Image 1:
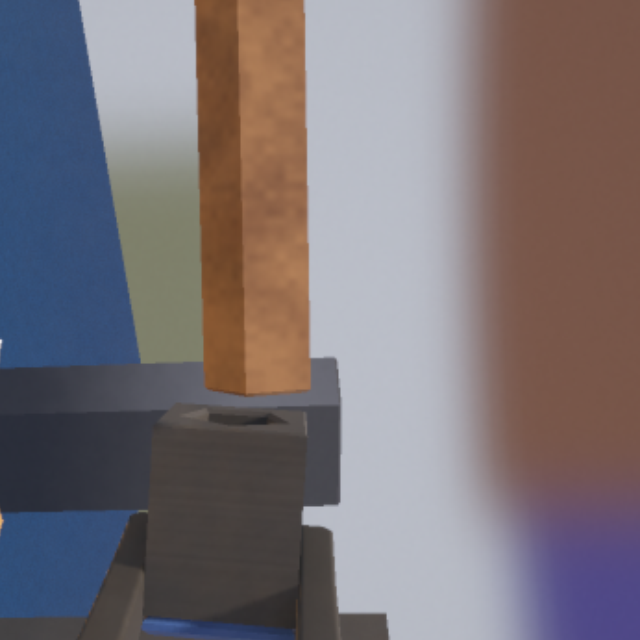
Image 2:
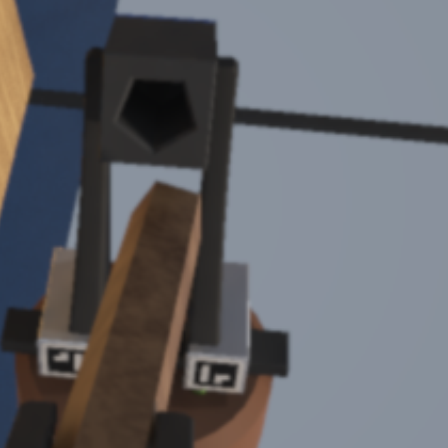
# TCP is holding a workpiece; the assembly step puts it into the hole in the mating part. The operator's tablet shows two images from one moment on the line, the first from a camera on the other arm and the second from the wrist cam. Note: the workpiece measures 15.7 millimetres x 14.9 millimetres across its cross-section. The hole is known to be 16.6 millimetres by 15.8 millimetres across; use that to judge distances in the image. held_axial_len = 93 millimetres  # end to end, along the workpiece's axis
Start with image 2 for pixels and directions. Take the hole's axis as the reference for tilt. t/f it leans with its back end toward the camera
false
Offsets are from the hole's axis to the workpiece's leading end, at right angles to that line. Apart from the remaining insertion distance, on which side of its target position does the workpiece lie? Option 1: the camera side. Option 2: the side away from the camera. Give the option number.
2
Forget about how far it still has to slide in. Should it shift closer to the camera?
Yes
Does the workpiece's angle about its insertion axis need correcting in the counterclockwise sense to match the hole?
Yes.
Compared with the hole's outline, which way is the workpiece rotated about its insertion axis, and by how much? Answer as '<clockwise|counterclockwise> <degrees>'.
clockwise 12
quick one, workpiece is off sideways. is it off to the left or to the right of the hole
to the right
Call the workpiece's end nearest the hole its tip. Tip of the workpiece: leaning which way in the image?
Right
